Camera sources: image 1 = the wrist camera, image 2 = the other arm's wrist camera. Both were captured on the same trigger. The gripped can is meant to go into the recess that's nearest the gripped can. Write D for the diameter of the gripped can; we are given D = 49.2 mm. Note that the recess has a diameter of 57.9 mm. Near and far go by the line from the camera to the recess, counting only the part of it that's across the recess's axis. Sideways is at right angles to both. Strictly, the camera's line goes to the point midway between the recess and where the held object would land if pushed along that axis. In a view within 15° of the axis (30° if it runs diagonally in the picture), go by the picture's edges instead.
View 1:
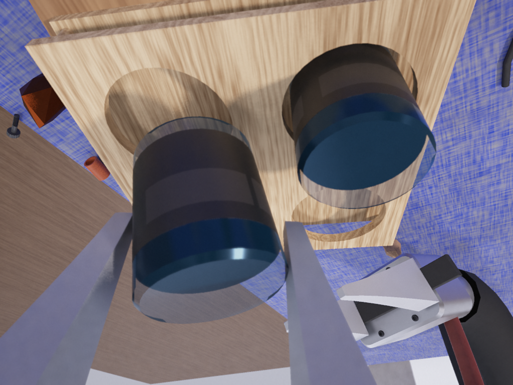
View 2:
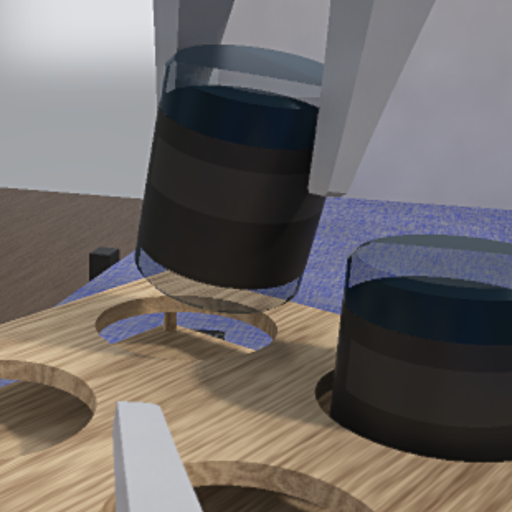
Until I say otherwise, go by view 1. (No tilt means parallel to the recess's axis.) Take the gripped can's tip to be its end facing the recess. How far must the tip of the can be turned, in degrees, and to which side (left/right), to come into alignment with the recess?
13.6 degrees, right
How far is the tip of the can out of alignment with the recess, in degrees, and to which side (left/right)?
13.6 degrees, left
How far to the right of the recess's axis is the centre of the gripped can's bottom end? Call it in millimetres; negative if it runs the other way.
13.6
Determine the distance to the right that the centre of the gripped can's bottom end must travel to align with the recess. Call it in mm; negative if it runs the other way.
-13.6
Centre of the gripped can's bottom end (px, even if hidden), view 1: (194, 160)
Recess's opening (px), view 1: (170, 126)
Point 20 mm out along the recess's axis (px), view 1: (161, 155)
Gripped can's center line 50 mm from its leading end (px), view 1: (211, 265)
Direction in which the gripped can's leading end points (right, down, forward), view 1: [-0.23, -0.76, 0.61]
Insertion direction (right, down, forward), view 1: [0.01, -0.76, 0.65]
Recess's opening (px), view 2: (185, 324)
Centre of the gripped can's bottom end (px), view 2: (215, 272)
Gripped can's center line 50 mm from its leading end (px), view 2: (252, 108)
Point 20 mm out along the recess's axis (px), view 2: (187, 264)
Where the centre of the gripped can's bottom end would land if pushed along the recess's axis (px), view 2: (212, 338)
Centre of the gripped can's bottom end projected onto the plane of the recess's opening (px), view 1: (200, 129)
